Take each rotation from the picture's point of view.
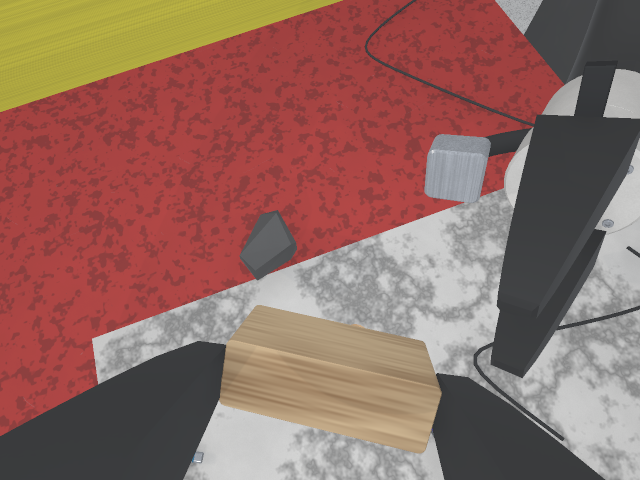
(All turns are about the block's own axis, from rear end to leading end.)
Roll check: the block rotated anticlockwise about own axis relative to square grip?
no
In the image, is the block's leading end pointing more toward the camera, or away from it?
away
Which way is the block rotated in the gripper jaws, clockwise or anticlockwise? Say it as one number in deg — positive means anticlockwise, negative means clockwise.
-4
